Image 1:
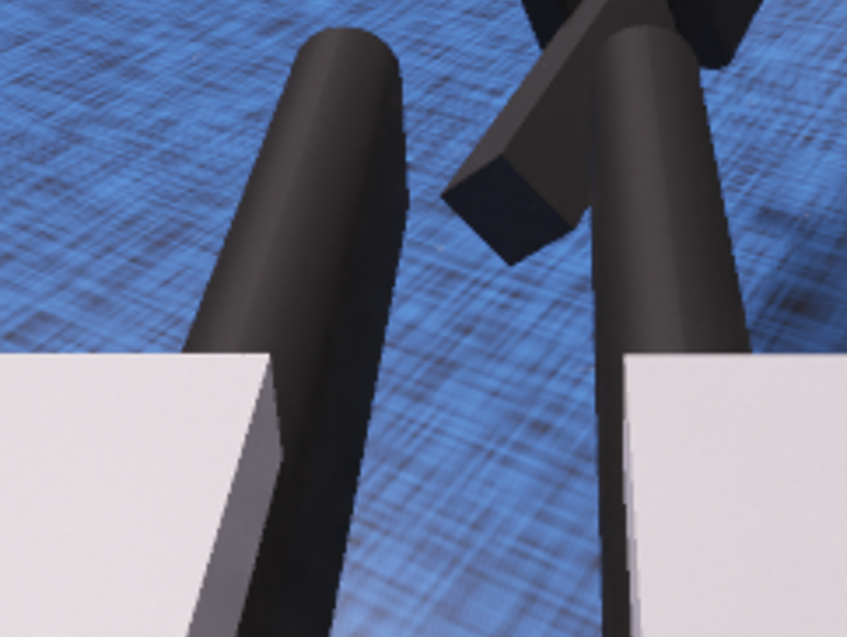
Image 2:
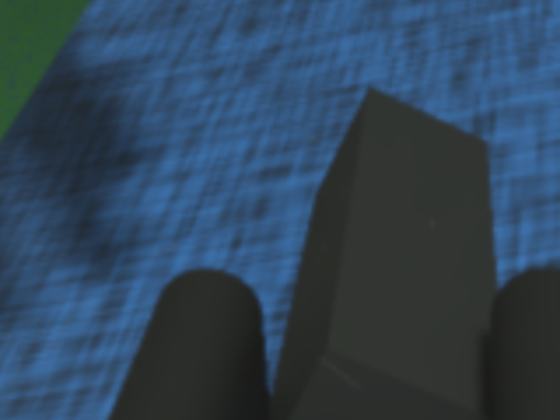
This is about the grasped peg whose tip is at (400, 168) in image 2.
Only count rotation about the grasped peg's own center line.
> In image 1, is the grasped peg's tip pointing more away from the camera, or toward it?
Toward

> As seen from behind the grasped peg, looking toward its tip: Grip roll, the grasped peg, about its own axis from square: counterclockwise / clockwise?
Clockwise

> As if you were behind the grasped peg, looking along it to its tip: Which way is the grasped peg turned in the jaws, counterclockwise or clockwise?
Clockwise

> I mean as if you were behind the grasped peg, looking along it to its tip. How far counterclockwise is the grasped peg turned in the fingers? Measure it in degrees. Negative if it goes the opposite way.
-27

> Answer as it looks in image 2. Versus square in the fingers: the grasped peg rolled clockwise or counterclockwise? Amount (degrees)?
27° clockwise

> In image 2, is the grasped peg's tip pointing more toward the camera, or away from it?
Away
